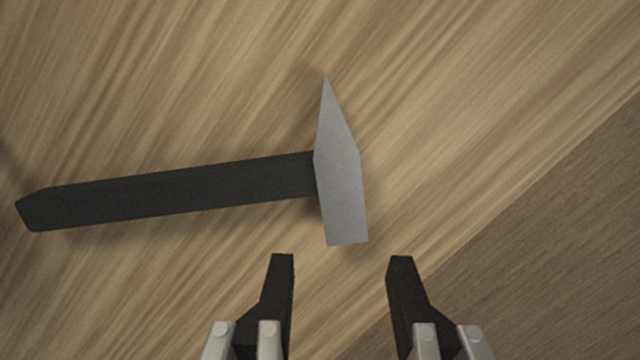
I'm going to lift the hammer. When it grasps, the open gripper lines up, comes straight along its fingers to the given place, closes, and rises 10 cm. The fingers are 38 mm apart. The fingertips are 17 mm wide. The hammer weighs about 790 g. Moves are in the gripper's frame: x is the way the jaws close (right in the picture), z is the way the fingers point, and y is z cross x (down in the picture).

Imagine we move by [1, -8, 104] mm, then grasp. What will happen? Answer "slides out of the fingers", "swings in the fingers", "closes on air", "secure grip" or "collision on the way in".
swings in the fingers

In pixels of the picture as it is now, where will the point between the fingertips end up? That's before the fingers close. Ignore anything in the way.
[336, 119]
